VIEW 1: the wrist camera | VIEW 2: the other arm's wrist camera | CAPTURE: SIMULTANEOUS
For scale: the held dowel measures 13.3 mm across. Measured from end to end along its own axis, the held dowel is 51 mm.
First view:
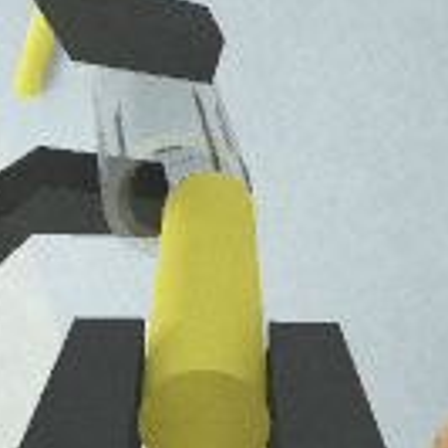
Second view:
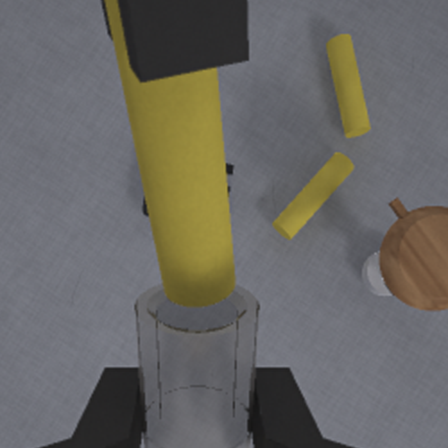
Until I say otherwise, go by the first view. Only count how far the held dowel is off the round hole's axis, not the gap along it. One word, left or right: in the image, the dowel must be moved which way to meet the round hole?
left

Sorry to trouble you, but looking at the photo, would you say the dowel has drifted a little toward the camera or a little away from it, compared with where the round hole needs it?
away

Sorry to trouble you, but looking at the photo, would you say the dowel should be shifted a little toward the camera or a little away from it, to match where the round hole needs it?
toward

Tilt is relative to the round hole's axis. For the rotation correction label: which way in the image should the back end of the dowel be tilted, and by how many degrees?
Right, 7°

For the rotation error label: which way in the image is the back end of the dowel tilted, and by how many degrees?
Left, 7°

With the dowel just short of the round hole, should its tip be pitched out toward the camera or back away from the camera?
Out toward the camera

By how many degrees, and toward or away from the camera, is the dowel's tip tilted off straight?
12 degrees, away from the camera.
